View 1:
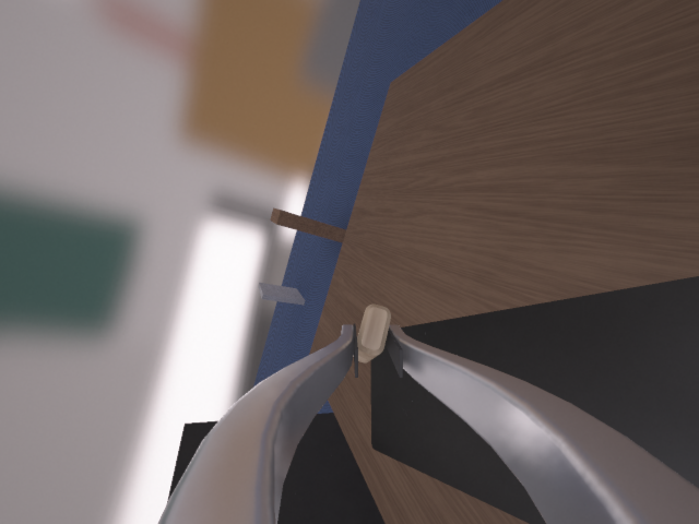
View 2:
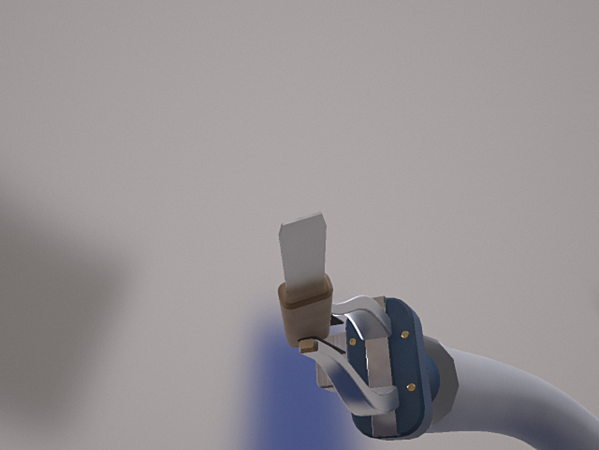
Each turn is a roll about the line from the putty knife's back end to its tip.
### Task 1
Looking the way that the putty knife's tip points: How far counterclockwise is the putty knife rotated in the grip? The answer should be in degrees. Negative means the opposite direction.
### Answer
-16.6
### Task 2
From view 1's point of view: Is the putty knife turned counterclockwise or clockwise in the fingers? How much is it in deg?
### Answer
Clockwise, 16.6°
